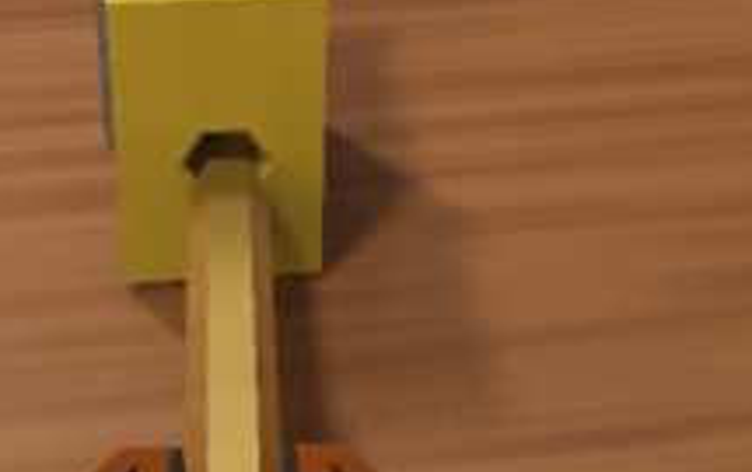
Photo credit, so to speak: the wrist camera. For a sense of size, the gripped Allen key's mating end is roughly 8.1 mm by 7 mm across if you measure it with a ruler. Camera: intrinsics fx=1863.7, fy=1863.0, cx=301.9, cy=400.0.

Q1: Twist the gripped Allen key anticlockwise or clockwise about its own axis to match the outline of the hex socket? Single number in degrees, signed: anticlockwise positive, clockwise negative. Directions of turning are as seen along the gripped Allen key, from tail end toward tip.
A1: 1
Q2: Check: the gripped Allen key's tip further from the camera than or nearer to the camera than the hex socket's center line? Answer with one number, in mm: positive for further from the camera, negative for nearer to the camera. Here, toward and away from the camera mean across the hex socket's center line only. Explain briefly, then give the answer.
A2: Tip at [228, 186], hex socket at [225, 166]
Gap along the axis ≈ 2.6 mm
Pushed straight in, it lands at [226, 171]
Its miss has a component of 5.0 px further from the camera
Scale that way ≈ 7.84 px/mm
Offset = 5.0 / 7.84 = 0.6 mm
So: 0.6
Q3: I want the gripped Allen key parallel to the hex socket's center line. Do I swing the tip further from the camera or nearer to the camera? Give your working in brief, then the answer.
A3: Tip at [228, 186]
30 mm back along its center line: [231, 353]
If it were straight, that would be at [254, 379]
The difference has a component of 27.2 px nearer to the camera
At about 8.19 px/mm, that's 27.2 / 8.19 = 3.3 mm
Its tail end leans asin(3.3 / 30) = 6° that way, so its tip points further from the camera
So: nearer
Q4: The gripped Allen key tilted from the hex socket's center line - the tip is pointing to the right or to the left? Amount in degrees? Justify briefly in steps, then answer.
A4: Tip at [228, 186]
30 mm back along its center line: [231, 353]
If it were straight, that would be at [254, 379]
The difference has a component of 19.4 px to the left
At about 10.99 px/mm, that's 19.4 / 10.99 = 1.8 mm
Its tail end leans asin(1.8 / 30) = 3° that way, so its tip points to the right
So: right, 3°
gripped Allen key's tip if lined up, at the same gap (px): [227, 181]
